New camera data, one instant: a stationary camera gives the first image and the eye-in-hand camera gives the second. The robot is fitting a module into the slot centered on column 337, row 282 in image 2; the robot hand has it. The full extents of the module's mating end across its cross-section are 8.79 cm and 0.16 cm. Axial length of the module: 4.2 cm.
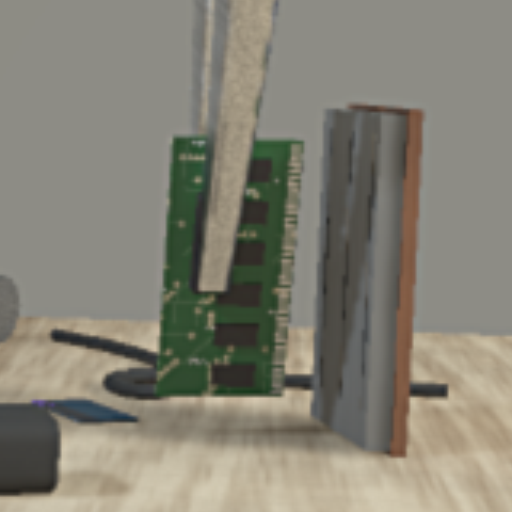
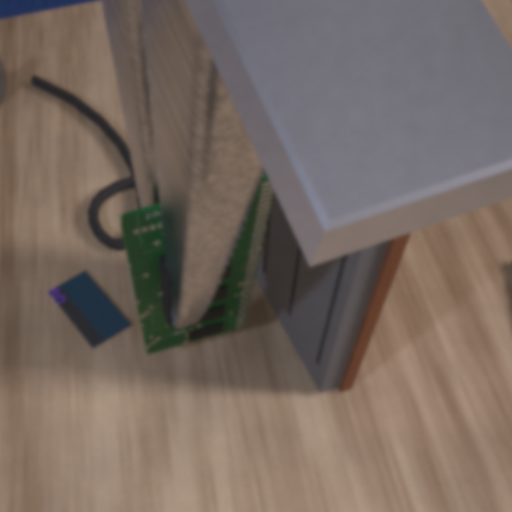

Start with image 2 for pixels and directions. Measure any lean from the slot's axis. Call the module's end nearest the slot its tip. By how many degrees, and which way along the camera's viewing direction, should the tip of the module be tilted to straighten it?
3° away from the camera
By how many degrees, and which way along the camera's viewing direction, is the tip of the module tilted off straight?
3° toward the camera
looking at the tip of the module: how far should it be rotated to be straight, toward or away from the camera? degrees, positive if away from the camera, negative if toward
+3°
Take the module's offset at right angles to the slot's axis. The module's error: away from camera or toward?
Away from the camera.
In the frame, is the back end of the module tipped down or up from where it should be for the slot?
up
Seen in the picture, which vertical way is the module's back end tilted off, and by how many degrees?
Up, 3°
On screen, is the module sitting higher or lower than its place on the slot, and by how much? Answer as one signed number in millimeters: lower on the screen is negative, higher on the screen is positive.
+12.9 mm
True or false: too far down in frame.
False
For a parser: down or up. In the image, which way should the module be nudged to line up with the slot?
down
